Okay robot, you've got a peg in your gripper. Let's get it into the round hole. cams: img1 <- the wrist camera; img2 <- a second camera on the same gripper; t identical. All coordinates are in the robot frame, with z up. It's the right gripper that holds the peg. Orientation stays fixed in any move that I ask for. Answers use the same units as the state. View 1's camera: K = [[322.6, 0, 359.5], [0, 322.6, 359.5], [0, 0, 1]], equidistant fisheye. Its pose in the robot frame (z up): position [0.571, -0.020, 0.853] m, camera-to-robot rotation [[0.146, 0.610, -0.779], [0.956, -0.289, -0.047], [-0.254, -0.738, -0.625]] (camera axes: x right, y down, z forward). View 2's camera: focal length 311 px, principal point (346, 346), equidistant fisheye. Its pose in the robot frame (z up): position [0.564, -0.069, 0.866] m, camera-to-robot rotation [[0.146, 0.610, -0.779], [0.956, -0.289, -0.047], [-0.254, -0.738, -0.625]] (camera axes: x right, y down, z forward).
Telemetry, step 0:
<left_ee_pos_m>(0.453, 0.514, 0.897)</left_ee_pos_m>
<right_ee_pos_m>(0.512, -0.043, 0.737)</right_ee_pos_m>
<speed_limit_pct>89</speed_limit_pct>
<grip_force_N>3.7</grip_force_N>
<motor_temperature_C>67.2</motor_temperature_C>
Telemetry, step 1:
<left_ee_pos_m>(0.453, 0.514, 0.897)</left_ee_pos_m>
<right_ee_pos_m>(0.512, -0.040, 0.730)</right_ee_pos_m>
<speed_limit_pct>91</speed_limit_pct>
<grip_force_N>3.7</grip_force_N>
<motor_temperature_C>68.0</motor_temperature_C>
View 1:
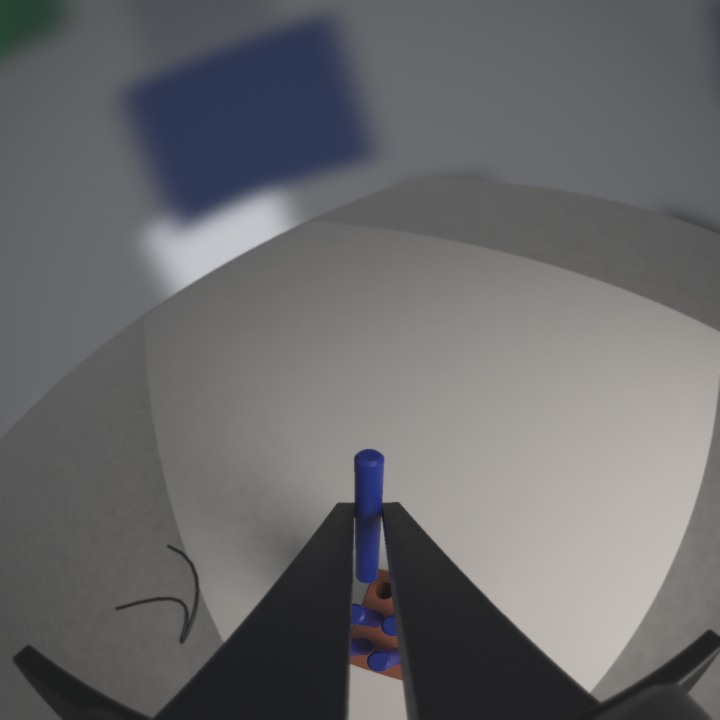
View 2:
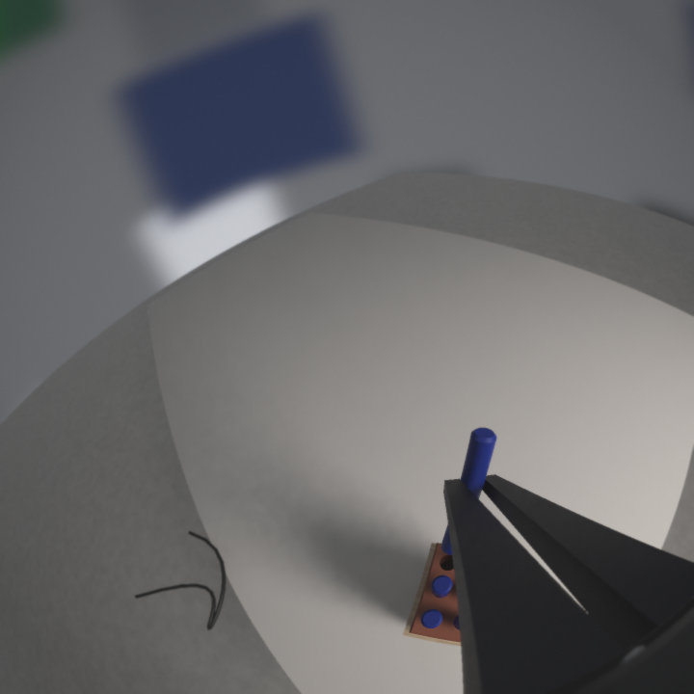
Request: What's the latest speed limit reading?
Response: 91%

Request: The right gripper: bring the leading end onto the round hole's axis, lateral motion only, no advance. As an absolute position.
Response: (0.513, -0.040, 0.730)

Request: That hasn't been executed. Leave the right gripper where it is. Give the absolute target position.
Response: (0.512, -0.040, 0.730)
